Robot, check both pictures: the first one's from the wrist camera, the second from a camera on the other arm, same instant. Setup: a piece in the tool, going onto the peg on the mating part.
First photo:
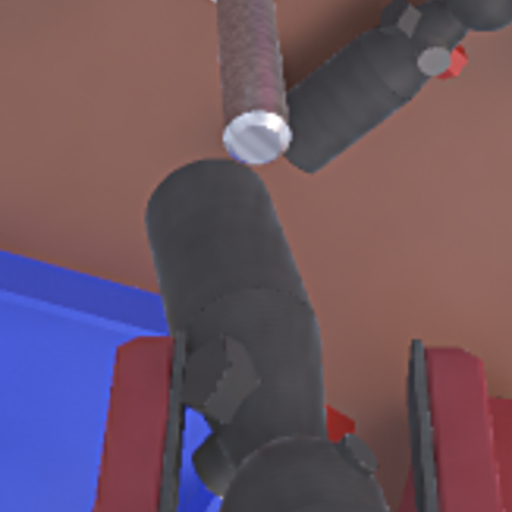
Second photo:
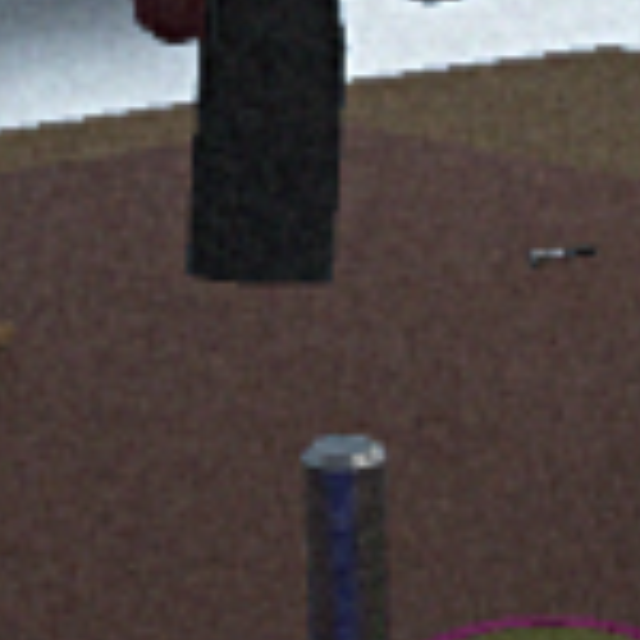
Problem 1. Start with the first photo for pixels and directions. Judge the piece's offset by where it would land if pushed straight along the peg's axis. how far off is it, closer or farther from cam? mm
closer, 5 mm
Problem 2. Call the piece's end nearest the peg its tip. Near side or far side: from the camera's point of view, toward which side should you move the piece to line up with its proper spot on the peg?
Far side
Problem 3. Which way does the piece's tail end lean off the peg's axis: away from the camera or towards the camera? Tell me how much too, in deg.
Towards, 7°
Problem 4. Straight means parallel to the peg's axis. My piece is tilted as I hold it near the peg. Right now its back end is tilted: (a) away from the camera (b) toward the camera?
b
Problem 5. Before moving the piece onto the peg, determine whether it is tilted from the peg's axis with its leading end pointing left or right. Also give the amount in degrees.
Left, 9°
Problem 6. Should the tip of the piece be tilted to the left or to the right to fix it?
The tip should be tilted to the right.
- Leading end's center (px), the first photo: x=207, y=212
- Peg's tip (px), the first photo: x=257, y=144
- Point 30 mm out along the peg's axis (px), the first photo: x=273, y=323
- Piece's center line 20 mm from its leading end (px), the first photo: x=242, y=326
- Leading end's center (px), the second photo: x=259, y=278
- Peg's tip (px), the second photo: x=344, y=444
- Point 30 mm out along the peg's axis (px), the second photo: x=333, y=151
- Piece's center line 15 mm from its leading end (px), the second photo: x=268, y=128
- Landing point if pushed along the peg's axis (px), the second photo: x=266, y=441
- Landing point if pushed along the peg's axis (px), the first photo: x=204, y=118
